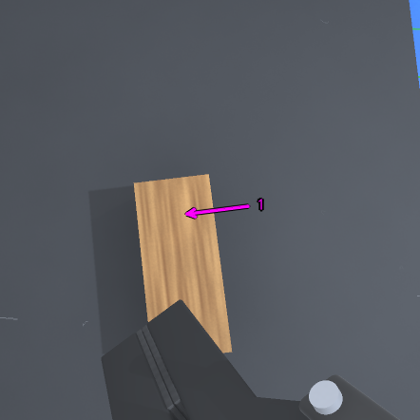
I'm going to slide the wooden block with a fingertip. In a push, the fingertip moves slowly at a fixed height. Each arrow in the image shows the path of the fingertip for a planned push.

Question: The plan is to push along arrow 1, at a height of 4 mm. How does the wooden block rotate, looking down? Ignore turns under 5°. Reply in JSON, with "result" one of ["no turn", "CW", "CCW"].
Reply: {"result": "CCW"}
